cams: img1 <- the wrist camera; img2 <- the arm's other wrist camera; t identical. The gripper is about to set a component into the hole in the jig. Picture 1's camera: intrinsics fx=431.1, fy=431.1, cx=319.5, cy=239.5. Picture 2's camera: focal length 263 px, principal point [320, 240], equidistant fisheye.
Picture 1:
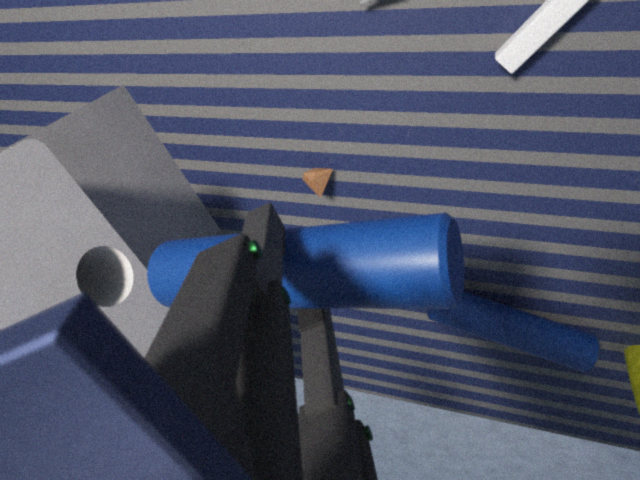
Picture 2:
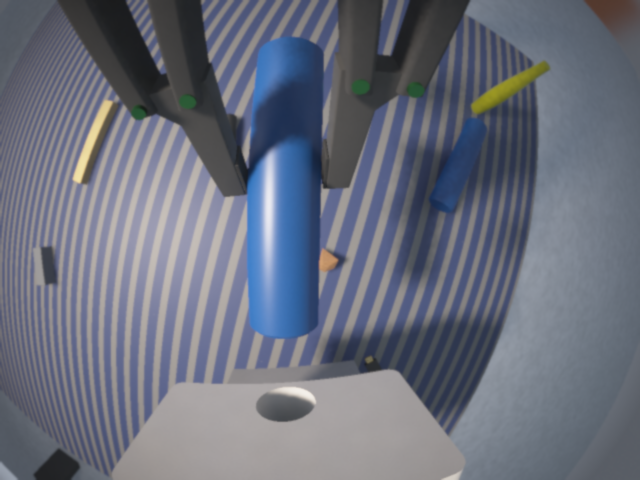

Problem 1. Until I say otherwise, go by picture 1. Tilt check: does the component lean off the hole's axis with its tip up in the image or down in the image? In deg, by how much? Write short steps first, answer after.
Tip at [172, 274]
50 mm back along its center line: [263, 269]
If it were straight, that would be at [261, 256]
The difference has a component of 13.5 px down in the image
At about 2.55 px/mm, that's 13.5 / 2.55 = 5.3 mm
Its rear end leans asin(5.3 / 50) = 6° that way, so its tip points up in the image
Answer: Up, 6 degrees

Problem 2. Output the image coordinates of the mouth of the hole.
[106, 276]

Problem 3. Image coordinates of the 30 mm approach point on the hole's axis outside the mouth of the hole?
[147, 267]

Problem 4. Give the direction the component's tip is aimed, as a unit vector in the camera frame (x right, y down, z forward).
[-0.88, 0.07, 0.48]

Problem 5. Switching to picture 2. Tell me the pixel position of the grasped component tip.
[284, 325]

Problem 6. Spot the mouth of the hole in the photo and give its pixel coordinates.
[285, 403]

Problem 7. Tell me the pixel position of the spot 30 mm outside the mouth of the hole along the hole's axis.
[277, 353]

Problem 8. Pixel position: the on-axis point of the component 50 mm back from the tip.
[283, 210]

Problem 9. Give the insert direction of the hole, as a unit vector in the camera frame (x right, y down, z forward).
[0.07, 1.00, 0.04]

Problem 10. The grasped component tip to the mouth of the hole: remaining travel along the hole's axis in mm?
44.8 mm

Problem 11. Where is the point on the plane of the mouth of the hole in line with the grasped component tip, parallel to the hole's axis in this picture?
[294, 405]

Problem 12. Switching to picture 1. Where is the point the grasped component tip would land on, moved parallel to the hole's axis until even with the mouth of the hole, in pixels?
[108, 286]

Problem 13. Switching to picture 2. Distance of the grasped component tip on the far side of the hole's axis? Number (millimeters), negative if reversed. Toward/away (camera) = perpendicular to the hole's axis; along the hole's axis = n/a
-3.1

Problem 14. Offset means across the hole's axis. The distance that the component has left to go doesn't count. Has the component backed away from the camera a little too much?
No
